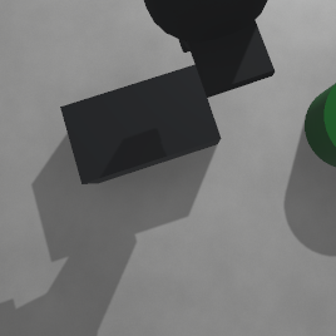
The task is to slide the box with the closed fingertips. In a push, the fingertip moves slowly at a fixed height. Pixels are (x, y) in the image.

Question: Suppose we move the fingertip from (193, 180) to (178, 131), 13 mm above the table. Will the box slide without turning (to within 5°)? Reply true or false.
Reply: false
